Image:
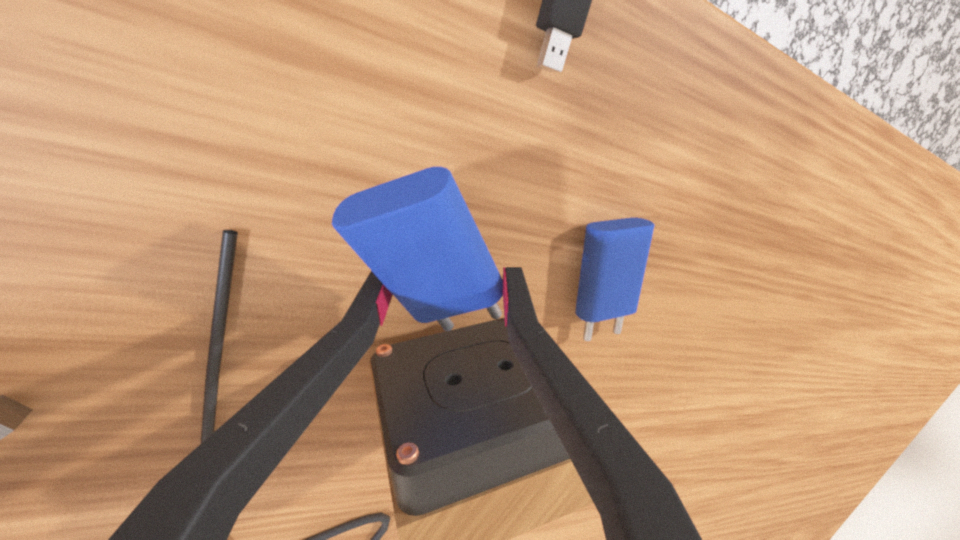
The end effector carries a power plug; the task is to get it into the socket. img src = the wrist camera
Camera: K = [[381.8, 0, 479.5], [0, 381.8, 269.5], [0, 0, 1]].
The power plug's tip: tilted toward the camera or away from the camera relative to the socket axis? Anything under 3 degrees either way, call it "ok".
away
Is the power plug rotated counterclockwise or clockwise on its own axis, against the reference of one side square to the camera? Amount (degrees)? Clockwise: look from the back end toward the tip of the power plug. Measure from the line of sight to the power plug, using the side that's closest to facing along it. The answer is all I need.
25 degrees clockwise
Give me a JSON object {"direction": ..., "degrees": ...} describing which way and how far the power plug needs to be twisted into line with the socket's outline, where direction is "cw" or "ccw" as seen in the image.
{"direction": "ccw", "degrees": 21}
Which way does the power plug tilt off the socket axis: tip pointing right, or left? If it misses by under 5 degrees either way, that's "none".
right
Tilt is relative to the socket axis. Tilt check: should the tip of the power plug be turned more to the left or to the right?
left
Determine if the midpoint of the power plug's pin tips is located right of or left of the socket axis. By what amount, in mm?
1.7 mm left
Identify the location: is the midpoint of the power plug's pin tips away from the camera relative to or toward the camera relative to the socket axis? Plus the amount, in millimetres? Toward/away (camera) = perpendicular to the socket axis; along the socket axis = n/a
17.4 mm away
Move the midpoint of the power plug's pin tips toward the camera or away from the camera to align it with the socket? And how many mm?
17.4 mm toward
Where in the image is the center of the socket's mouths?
x=480, y=371
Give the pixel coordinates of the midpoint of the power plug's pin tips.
x=472, y=320
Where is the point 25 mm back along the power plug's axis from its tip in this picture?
x=446, y=282
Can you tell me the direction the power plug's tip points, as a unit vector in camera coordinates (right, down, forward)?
[0.33, 0.60, 0.73]
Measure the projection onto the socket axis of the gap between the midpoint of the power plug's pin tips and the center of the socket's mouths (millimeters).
9.5
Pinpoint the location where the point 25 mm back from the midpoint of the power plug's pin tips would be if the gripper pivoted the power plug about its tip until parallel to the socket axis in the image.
x=469, y=260
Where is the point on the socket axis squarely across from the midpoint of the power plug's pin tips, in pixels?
x=478, y=349
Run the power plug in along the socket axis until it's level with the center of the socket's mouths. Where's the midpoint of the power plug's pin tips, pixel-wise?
x=473, y=341
